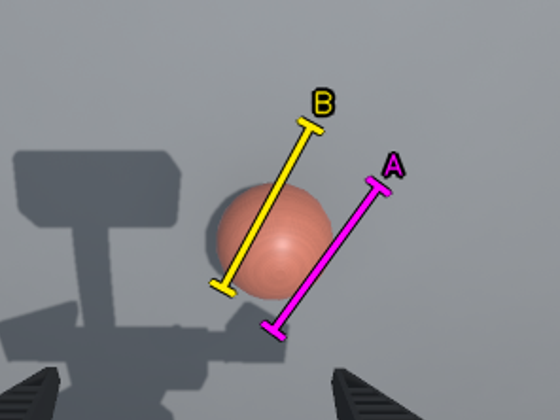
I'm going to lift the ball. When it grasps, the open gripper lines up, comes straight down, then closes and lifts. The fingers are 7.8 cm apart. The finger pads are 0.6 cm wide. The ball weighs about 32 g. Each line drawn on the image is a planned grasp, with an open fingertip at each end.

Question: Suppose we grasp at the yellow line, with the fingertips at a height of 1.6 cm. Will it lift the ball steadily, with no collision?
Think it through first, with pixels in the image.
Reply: Open fingertips: (222, 288) and (310, 126)
Way in: clear.
The fingers overlap it by 3.0 cm from their tips.
Width at the pads: 4.5 cm
Once gripped, the pads press on it about 10° from head-on.
Weight: about 32 g
Center of mass: (273, 242), 0.8 cm horizontally from the middle of where it's gripped
The pads can hold that.
Answer: Yes.
